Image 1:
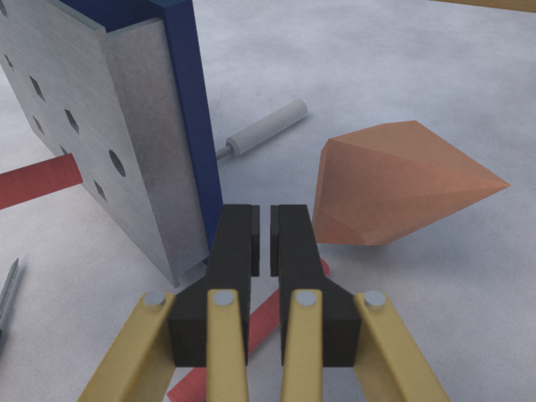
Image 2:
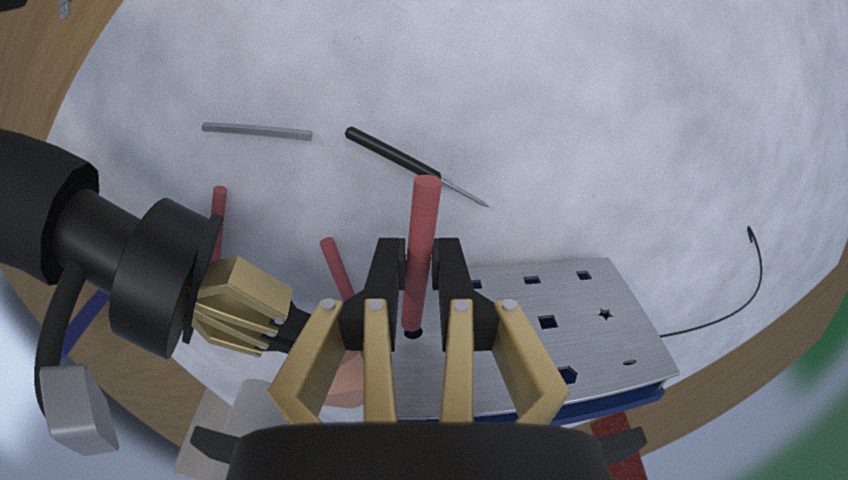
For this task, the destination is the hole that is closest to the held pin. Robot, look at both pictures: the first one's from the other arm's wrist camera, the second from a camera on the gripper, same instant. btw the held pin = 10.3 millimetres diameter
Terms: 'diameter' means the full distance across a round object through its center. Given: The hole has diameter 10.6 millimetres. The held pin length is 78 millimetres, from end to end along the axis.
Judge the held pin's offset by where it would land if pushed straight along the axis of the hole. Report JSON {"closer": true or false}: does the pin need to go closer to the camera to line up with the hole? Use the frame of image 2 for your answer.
{"closer": false}
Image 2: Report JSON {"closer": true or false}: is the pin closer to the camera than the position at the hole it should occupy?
{"closer": true}
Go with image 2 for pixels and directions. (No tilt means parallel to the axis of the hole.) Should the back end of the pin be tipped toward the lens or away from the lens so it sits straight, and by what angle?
Away from the lens, 4°
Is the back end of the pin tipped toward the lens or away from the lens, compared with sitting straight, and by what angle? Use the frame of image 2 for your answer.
Toward the lens, 4°
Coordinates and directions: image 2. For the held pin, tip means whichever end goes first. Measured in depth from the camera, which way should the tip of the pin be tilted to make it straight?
Toward the camera
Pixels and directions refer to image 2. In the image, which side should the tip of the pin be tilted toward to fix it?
Right
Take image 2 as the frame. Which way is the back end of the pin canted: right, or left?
It's canted right.
